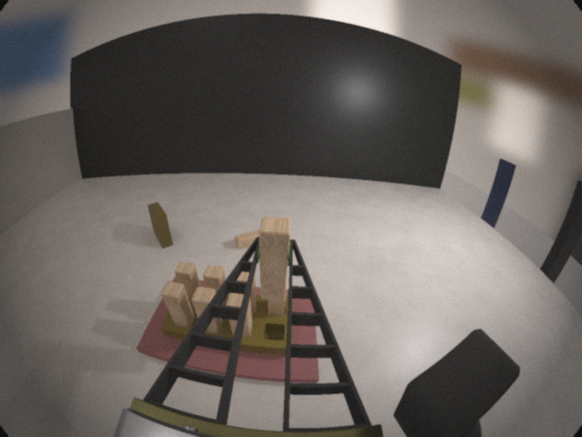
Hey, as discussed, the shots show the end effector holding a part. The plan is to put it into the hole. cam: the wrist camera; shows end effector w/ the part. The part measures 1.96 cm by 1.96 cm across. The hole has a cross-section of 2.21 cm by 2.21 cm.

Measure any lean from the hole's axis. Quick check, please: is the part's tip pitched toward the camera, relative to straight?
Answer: No
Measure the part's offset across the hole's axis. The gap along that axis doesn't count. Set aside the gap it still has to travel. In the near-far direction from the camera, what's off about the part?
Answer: It's too near the camera.
